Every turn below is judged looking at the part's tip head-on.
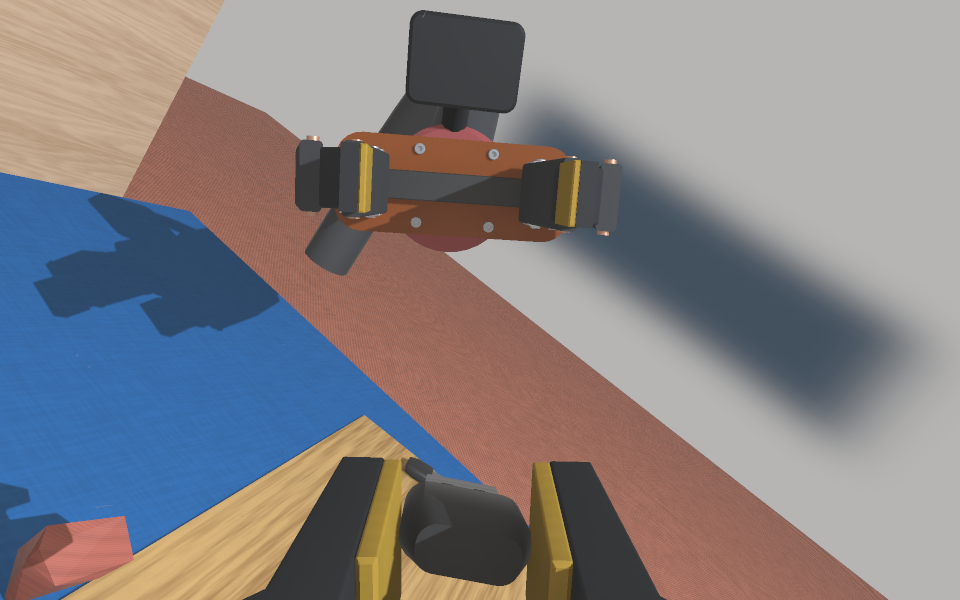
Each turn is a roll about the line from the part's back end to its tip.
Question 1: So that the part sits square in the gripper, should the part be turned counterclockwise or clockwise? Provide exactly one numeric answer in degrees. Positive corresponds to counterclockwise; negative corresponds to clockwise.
-10
